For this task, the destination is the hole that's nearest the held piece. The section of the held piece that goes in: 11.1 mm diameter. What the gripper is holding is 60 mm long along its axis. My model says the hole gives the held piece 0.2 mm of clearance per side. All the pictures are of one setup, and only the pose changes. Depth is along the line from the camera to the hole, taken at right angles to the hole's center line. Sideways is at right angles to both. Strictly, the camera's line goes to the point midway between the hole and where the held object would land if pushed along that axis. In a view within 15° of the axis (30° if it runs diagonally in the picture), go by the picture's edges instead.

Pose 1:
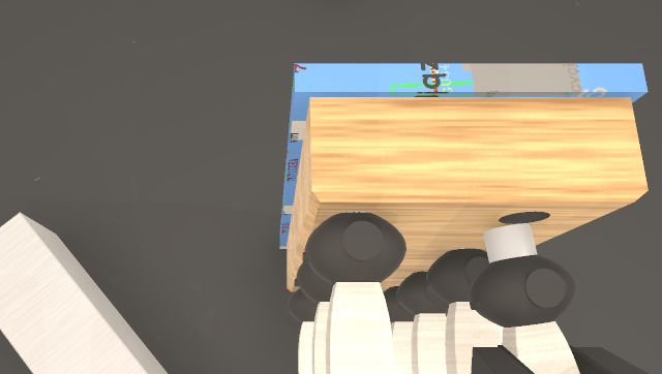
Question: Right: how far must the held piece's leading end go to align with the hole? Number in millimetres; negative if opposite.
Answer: 4
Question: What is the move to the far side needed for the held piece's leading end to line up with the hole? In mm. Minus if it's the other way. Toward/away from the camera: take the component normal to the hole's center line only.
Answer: -4
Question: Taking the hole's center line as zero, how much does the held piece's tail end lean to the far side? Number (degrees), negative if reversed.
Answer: 6
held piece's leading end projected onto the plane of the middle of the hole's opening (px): [505, 223]
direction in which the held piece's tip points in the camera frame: [-0.14, -0.97, 0.20]
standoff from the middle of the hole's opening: 1 mm

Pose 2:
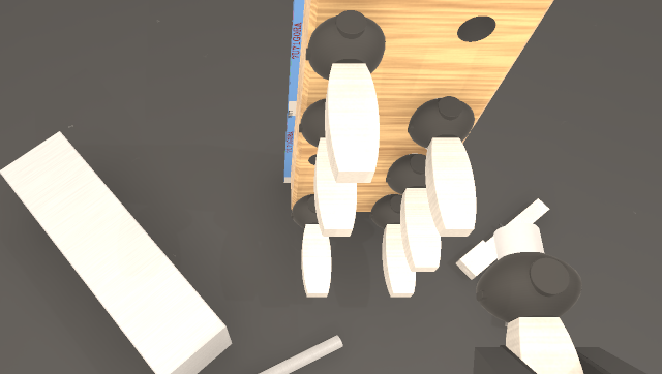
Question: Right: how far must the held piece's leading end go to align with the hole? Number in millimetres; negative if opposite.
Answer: 0
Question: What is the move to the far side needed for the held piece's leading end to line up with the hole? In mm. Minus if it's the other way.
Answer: 0
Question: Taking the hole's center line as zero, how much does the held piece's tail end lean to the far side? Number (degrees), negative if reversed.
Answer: 0
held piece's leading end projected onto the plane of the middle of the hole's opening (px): [476, 29]
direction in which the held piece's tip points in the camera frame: [0.00, -0.92, 0.39]
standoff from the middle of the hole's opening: 68 mm

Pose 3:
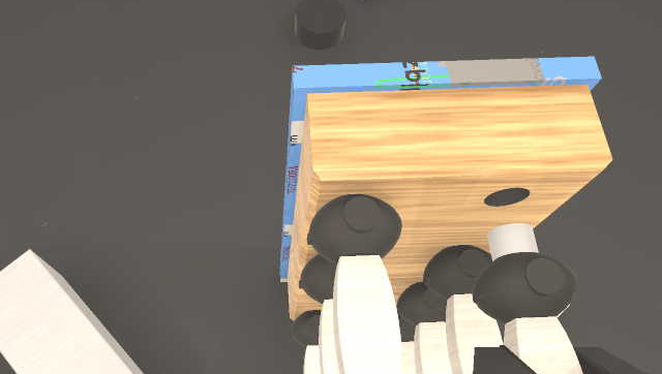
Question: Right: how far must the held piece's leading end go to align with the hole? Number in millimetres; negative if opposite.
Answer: 1
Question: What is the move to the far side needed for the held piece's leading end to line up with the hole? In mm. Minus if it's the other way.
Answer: -2
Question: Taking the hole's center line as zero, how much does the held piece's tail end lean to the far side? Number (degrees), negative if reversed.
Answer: 0
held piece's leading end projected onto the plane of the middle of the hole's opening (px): [502, 201]
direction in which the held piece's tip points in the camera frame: [-0.04, -0.92, 0.39]
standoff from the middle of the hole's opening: 9 mm

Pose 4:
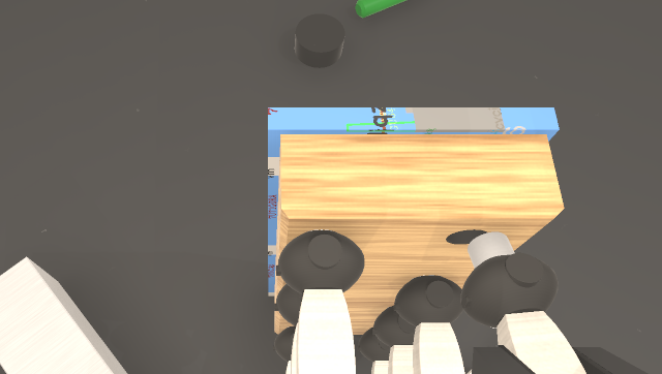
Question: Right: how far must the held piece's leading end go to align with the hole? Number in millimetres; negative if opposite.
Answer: -5
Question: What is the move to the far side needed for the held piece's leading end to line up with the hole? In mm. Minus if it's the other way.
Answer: -3
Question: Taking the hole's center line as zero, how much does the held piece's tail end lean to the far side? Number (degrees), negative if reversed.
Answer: -12
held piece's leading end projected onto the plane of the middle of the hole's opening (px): [485, 238]
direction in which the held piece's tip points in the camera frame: [-0.09, -0.78, 0.62]
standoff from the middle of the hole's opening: 2 mm

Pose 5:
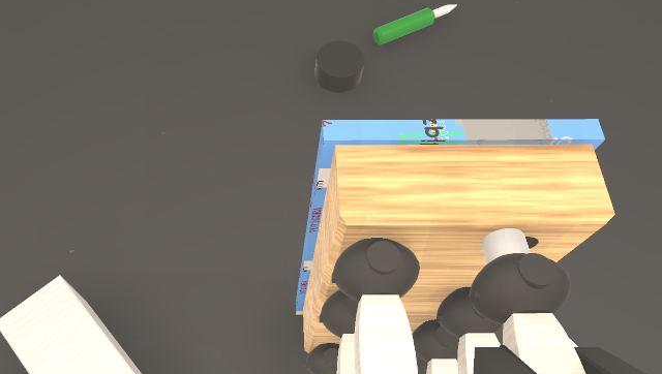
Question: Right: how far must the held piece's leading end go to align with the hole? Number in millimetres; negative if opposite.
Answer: 3
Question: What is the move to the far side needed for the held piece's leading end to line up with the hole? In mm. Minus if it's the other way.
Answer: 9
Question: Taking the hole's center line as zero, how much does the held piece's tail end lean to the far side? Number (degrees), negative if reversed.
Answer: -7
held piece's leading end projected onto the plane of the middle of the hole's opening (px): [501, 235]
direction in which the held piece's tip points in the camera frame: [-0.01, -0.83, 0.56]
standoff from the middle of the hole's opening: 1 mm

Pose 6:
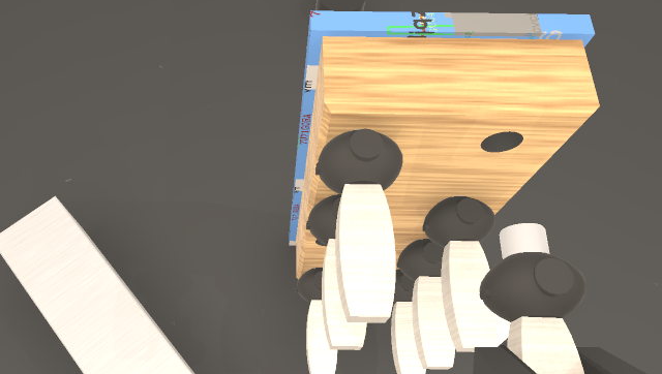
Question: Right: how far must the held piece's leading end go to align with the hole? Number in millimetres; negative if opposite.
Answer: -1
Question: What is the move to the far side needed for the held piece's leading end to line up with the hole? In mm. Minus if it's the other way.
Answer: 2
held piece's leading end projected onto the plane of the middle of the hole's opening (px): [504, 138]
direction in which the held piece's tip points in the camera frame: [0.04, -0.92, 0.39]
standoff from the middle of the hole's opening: 28 mm

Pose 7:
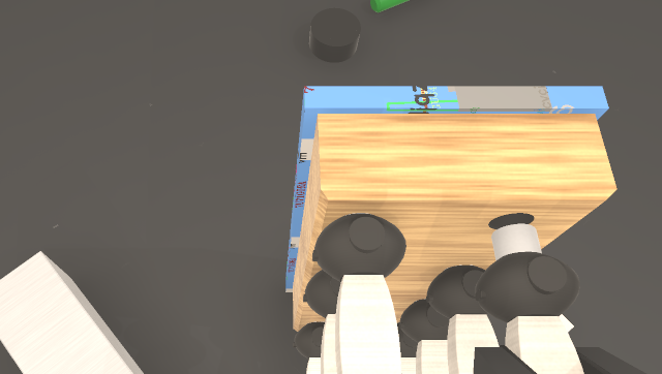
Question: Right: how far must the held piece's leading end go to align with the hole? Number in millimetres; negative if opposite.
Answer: 0
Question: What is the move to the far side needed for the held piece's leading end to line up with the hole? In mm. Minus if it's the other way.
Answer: 0
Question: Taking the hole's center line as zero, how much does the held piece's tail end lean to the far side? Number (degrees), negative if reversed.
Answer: -2
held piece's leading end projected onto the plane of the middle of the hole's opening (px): [511, 221]
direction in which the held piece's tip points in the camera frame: [0.00, -0.90, 0.43]
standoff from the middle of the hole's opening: 3 mm

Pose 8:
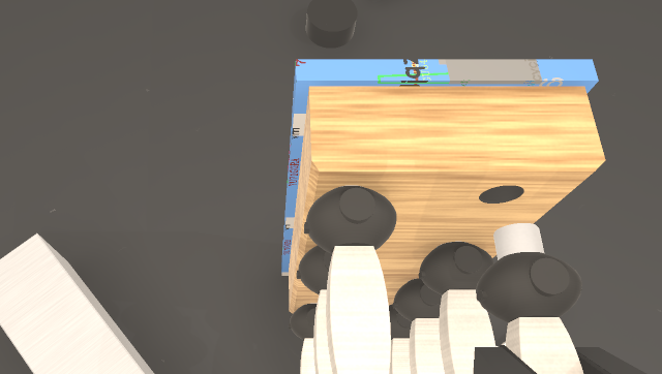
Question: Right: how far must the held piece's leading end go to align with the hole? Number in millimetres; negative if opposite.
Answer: -2
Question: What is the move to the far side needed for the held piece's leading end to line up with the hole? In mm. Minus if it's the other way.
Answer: -1
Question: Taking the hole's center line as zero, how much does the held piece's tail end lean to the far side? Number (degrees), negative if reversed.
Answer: 0
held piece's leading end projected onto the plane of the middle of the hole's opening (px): [508, 194]
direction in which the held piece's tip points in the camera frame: [0.00, -0.92, 0.39]
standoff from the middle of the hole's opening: 10 mm
